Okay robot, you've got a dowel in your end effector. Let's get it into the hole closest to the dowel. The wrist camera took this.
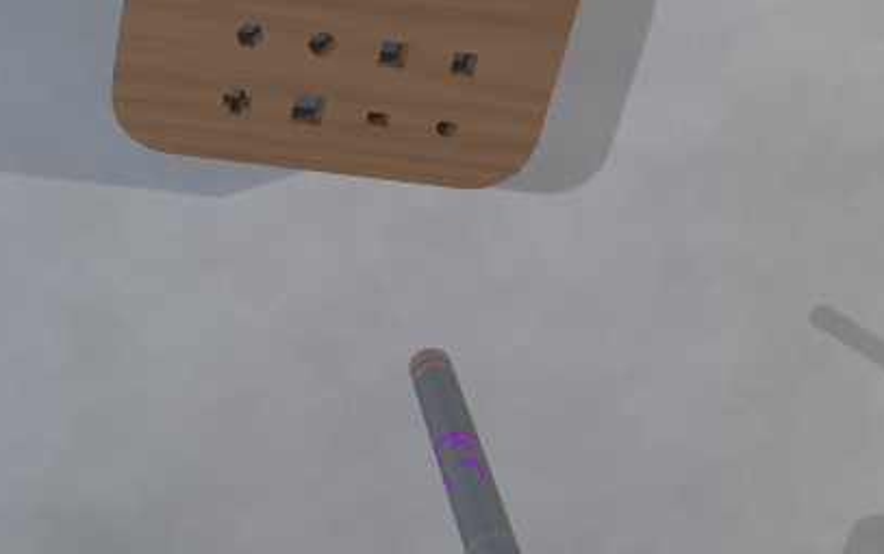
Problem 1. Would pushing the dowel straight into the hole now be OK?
Yes. It's lined up and straight, so slide it straight in.
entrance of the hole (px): (322, 45)
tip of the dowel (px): (430, 366)
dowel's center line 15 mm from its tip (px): (471, 490)
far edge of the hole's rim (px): (326, 57)
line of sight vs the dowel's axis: 44°
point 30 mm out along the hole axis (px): (352, 136)
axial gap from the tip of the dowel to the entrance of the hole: 75.3 mm
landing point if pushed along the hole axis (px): (321, 45)
